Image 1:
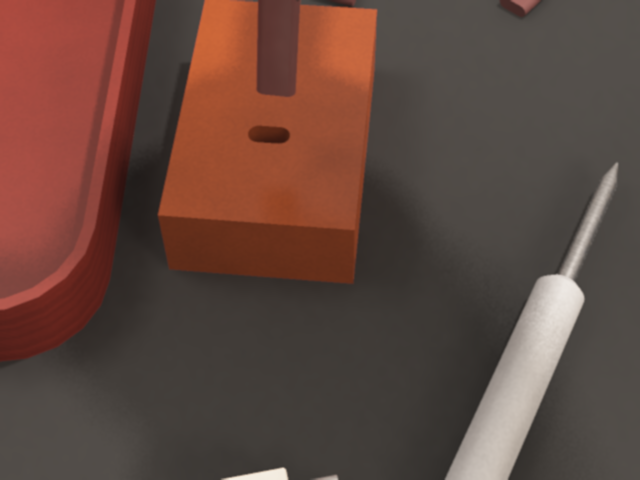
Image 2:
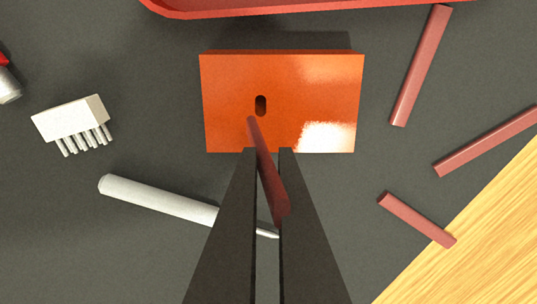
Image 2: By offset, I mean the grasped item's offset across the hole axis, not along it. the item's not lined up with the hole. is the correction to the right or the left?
to the right

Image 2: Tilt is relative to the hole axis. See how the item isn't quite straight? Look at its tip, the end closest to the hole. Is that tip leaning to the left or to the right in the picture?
Left

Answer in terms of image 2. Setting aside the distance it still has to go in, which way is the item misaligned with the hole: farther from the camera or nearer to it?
Farther
